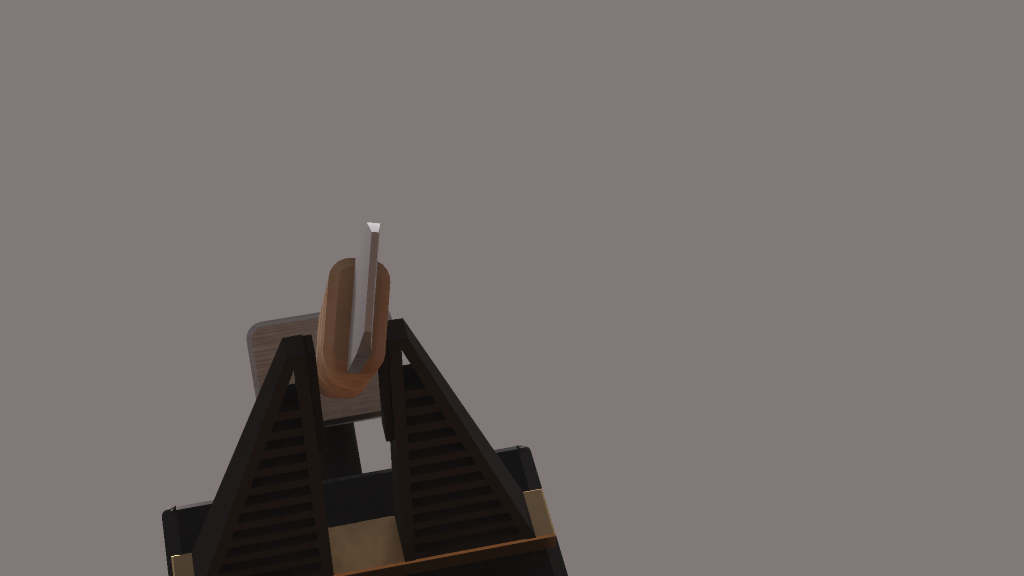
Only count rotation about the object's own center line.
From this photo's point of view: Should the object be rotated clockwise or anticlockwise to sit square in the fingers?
anticlockwise
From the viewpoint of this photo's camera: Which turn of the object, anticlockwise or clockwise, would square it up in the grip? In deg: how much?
anticlockwise, 14 degrees
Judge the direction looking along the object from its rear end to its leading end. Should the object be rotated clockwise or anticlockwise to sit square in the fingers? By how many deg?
clockwise, 14 degrees
